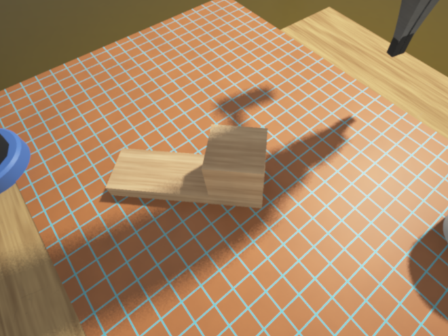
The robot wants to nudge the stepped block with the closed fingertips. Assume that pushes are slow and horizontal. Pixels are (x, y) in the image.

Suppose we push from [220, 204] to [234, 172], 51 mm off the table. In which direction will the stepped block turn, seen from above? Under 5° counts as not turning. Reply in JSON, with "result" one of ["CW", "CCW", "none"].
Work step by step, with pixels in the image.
In the image, it goes mostly up.
The center of mass is at [213, 170]. Projected to the push's height, it's at [210, 157].
The push's line passes right of the center of mass.
Pushing up, right of the center of mass, turns it counterclockwise.
Answer: {"result": "CCW"}
